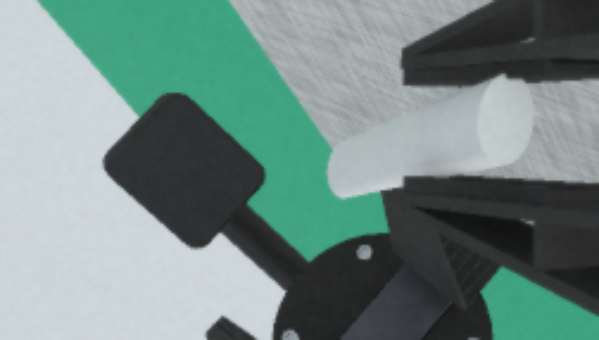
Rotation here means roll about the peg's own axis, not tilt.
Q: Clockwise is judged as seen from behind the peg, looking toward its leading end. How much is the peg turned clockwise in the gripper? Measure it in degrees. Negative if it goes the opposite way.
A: 11
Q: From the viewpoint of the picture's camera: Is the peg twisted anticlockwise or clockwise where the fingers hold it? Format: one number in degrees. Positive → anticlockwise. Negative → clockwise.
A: -11
